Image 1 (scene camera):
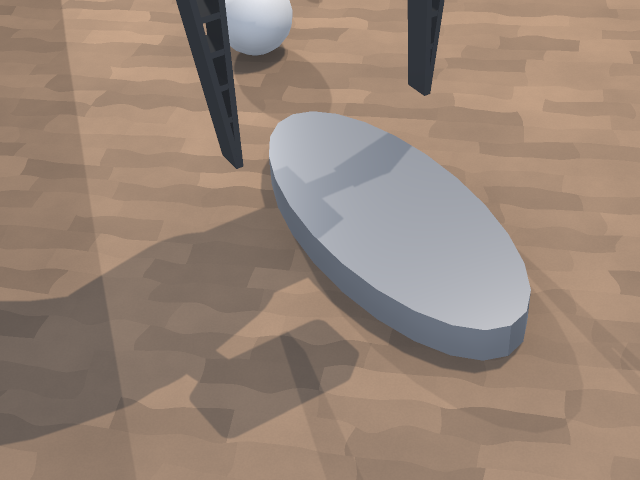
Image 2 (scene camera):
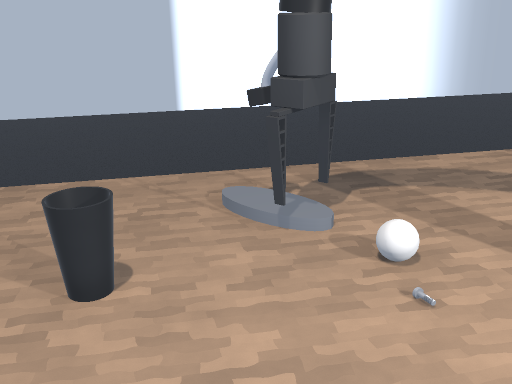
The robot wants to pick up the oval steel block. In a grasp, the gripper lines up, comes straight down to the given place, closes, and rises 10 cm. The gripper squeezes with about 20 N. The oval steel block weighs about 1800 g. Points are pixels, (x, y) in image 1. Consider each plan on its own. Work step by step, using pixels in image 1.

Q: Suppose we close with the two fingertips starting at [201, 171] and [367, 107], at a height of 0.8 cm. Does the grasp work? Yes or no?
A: Way in: clear.
The fingers overlap it by 1.1 cm from their tips.
They meet a corner or a slope.
That's too steep for friction to hold.
Answer: No

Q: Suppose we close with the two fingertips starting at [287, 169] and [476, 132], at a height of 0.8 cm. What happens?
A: Way in: a finger hits the oval steel block at [289, 162].
Answer: A finger hits the oval steel block on the way in.
